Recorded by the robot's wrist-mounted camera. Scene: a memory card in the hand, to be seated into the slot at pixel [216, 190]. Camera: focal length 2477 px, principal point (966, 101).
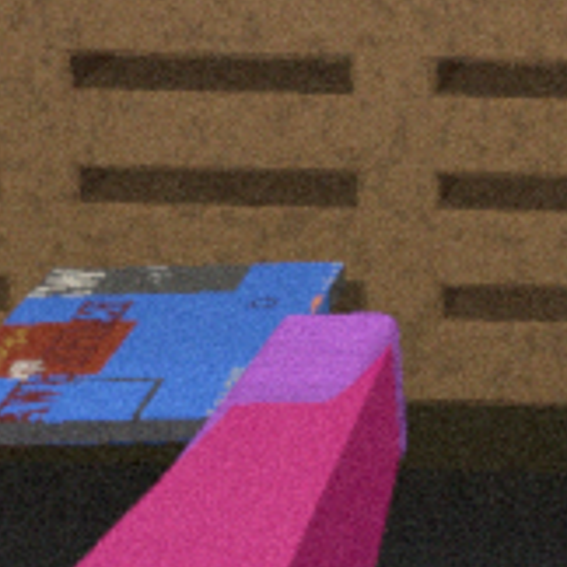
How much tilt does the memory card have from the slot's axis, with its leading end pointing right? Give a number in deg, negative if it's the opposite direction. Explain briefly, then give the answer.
Leading end at (200, 276)
30 mm back along its center line: (95, 420)
If it were straight, that would be at (78, 414)
The difference has a component of 16.2 px right
At about 13.96 px/mm, that's 16.2 / 13.96 = 1.2 mm
Its tail end leans asin(1.2 / 30) = 2° that way, so its leading end points left
So: -2
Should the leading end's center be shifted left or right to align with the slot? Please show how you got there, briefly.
Leading end at (200, 276), slot at (216, 190)
Gap along the axis ≈ 18.9 mm
Pushed straight in, it lands at (261, 207)
Its miss has a component of 43.3 px right
Scale that way ≈ 11.04 px/mm
Offset = 43.3 / 11.04 = 3.9 mm
So: left
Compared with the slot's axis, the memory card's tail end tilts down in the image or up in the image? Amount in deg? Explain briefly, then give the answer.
Leading end at (200, 276)
30 mm back along its center line: (95, 420)
If it were straight, that would be at (78, 414)
The difference has a component of 6.2 px down in the image
At about 13.04 px/mm, that's 6.2 / 13.04 = 0.5 mm
Its tail end leans asin(0.5 / 30) = 1° that way, so its leading end points up in the image
So: down, 1 degree
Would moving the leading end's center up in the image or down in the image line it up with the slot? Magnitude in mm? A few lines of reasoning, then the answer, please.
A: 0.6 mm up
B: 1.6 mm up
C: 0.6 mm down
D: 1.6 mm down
Leading end at (200, 276), slot at (216, 190)
Gap along the axis ≈ 18.9 mm
Pushed straight in, it lands at (261, 207)
Its miss has a component of 17.3 px down in the image
Scale that way ≈ 10.56 px/mm
Offset = 17.3 / 10.56 = 1.6 mm
So: B
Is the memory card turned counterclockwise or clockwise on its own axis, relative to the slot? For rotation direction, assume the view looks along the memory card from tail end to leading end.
counterclockwise
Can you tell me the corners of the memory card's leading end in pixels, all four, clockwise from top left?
(53, 267), (344, 261), (346, 284), (56, 291)
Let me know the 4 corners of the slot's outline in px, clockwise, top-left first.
(75, 170), (355, 176), (356, 210), (78, 204)
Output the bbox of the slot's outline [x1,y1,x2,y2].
[75, 170, 356, 210]
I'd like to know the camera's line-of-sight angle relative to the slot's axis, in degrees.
24 degrees
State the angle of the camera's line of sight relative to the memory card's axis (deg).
25 degrees
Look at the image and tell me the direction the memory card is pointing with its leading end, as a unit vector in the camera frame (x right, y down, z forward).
[-0.04, -0.28, 0.96]
